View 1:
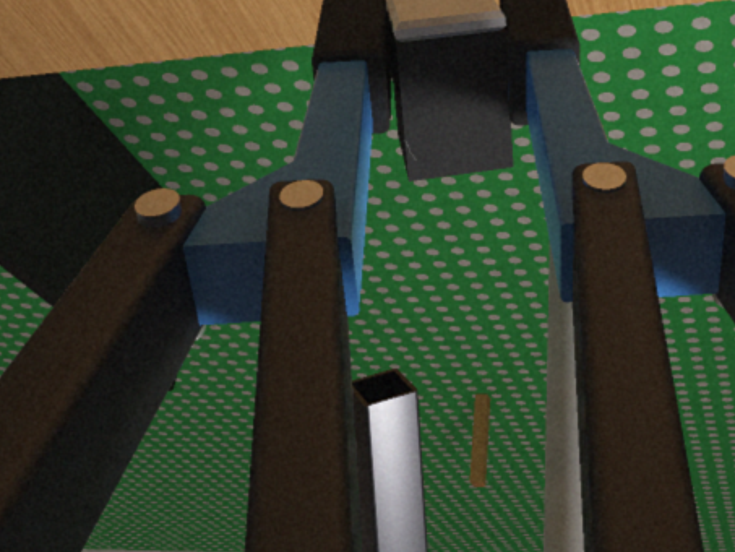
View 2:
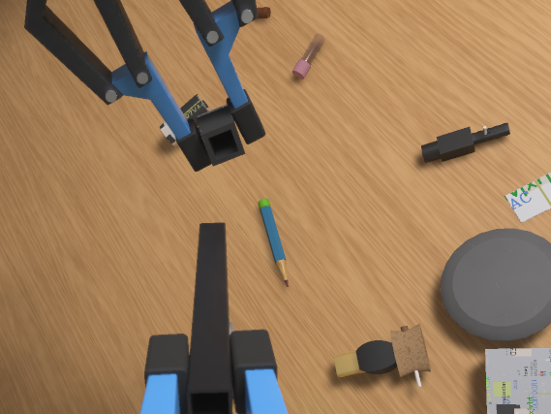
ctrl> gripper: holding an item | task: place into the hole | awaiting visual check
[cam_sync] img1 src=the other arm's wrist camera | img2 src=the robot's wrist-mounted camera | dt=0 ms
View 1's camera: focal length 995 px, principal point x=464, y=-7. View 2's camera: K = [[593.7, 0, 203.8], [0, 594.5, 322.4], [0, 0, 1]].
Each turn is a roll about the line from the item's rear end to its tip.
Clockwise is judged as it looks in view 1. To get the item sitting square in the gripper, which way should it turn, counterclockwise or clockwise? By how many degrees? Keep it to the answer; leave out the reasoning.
0°
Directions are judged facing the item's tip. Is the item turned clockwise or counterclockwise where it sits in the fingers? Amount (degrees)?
0°
